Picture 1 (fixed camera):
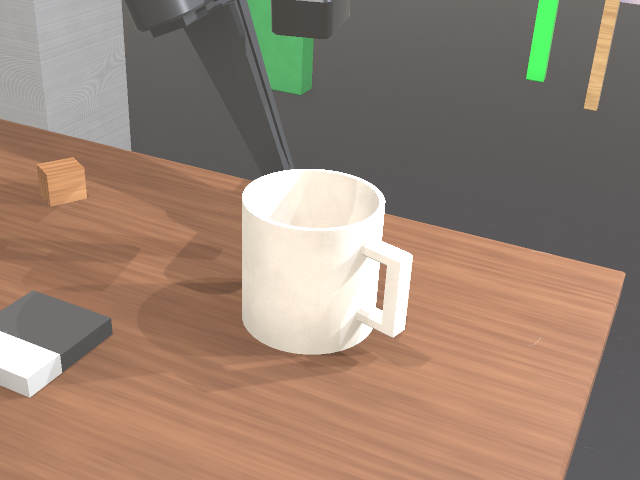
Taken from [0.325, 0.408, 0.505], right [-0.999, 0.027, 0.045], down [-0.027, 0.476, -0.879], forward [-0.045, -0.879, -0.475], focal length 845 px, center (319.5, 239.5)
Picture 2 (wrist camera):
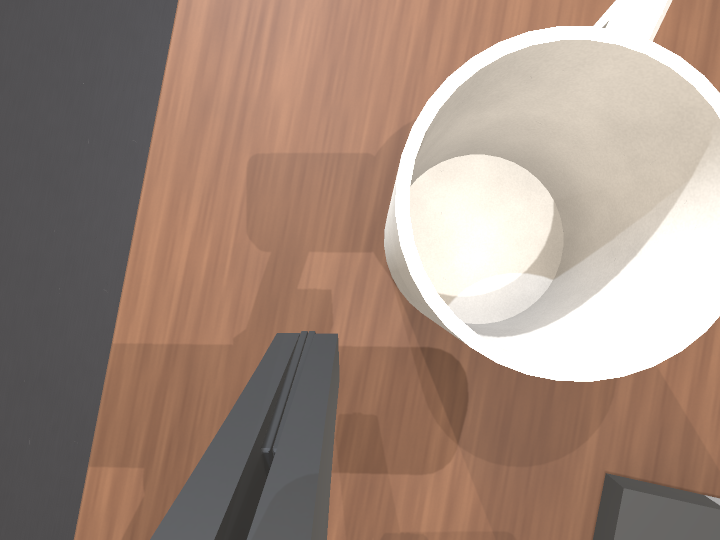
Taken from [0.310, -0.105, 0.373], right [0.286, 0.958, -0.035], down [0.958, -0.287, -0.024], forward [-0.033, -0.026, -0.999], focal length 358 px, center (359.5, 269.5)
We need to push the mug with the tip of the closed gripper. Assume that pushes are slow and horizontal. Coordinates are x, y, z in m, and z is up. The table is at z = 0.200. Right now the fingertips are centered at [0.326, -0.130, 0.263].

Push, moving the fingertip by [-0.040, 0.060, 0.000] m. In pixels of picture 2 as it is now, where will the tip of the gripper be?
[461, 172]

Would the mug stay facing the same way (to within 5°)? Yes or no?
No

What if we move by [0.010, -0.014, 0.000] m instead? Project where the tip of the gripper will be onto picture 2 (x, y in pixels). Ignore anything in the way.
[275, 396]

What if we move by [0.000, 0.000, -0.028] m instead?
[322, 337]
